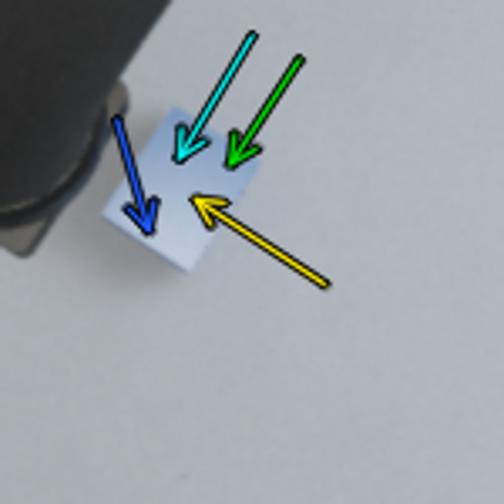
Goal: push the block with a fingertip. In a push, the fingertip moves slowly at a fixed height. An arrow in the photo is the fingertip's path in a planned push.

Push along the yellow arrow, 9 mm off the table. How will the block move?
It slides along with almost no turn.
